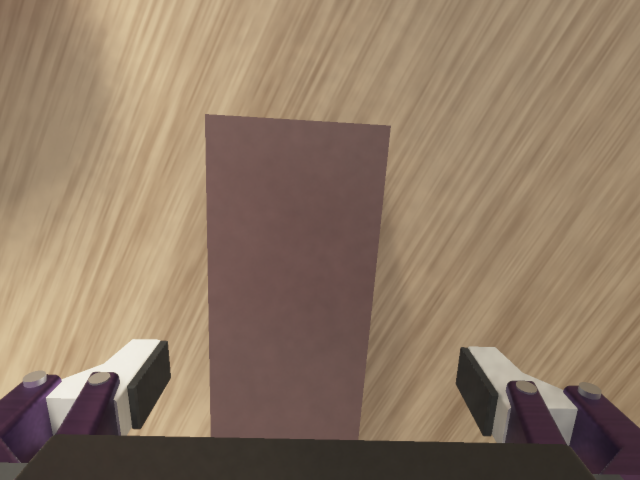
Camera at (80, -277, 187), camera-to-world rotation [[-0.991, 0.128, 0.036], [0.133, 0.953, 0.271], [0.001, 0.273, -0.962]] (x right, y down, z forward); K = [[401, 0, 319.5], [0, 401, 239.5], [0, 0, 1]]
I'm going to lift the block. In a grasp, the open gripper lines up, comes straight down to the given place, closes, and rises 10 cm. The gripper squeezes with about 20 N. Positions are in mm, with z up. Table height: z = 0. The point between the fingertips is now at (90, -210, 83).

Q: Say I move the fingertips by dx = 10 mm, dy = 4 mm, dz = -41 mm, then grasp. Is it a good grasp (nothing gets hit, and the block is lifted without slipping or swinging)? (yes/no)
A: yes
